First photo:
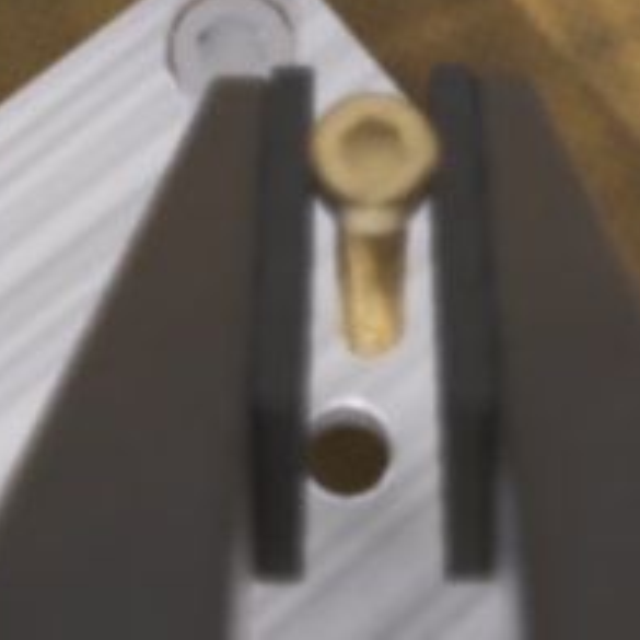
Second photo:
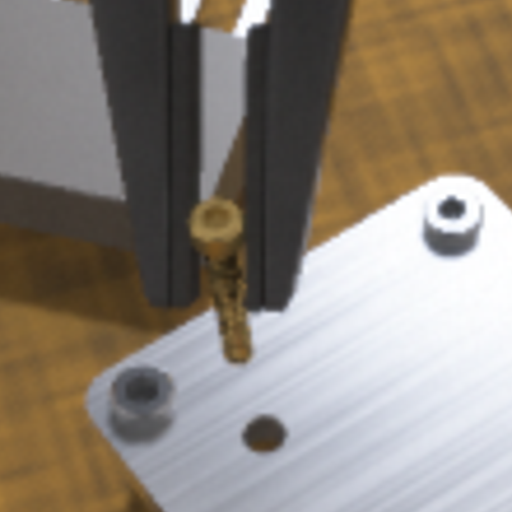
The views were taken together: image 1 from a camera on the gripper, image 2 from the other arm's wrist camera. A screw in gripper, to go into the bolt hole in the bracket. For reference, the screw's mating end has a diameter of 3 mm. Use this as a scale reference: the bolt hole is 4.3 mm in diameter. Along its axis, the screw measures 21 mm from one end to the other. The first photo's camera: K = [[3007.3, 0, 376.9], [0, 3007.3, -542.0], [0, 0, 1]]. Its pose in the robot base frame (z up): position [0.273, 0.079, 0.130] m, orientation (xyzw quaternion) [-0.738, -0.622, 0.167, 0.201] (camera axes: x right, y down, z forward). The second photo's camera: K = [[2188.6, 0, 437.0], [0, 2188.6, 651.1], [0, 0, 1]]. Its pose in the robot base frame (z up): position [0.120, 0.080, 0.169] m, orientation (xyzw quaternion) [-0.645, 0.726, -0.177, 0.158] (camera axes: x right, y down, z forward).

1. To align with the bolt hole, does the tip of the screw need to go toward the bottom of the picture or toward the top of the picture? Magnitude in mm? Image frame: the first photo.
down, 1.7 mm
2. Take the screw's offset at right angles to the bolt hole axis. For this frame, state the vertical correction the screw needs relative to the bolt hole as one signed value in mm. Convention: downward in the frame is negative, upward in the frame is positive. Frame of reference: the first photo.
-1.7 mm
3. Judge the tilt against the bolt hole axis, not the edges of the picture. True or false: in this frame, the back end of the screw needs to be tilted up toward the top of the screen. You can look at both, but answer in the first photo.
False
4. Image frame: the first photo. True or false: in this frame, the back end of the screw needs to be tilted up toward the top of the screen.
False
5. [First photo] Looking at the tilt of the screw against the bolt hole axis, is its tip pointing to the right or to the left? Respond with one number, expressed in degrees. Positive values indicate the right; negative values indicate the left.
-0.2
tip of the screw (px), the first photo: (370, 326)
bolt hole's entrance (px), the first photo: (347, 450)
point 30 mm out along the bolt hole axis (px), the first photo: (342, 279)
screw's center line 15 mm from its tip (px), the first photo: (371, 207)
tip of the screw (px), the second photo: (238, 353)
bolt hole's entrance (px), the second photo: (264, 433)
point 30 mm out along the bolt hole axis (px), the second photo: (239, 247)
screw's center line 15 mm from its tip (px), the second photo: (223, 261)
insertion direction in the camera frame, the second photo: [0.00, 0.46, 0.89]
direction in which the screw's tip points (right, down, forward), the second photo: [0.01, 0.41, 0.91]
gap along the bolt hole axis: 16.2 mm
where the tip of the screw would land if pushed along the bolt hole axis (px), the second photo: (251, 447)
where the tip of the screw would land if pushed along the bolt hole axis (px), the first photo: (370, 413)
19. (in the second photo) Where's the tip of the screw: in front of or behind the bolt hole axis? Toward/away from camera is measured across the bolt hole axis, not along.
in front
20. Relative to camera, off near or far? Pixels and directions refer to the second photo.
Near
